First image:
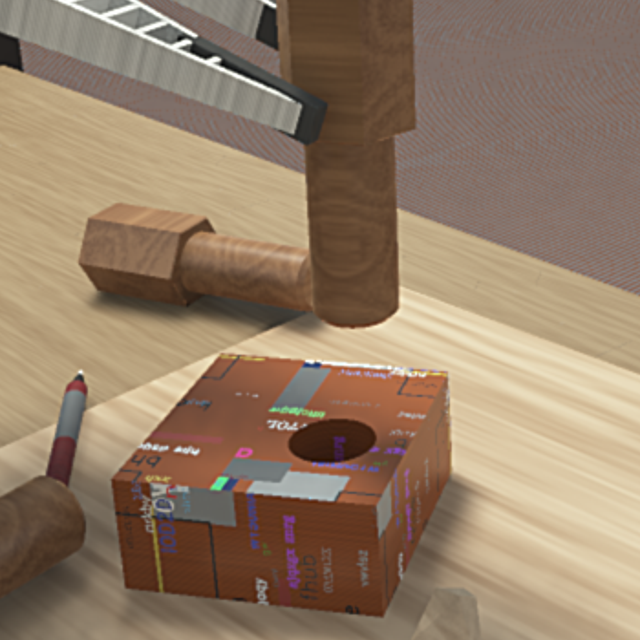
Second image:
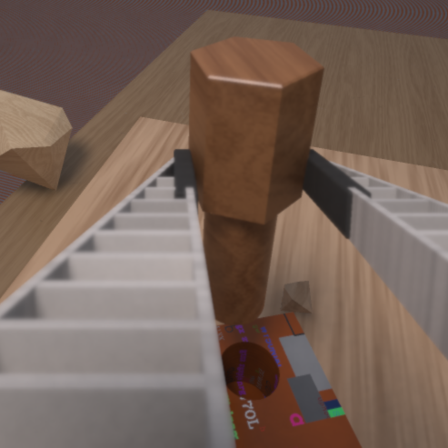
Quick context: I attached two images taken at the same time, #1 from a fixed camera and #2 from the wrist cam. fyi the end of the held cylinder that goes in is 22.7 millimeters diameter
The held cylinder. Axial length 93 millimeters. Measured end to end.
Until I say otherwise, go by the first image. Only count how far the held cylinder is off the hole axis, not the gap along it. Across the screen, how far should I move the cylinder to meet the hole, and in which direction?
8.4 mm to the left
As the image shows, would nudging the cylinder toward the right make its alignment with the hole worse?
Yes
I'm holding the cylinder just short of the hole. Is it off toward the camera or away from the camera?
It's off away from the camera.
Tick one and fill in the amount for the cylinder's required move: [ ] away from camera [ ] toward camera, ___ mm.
Toward camera, 5.4 mm
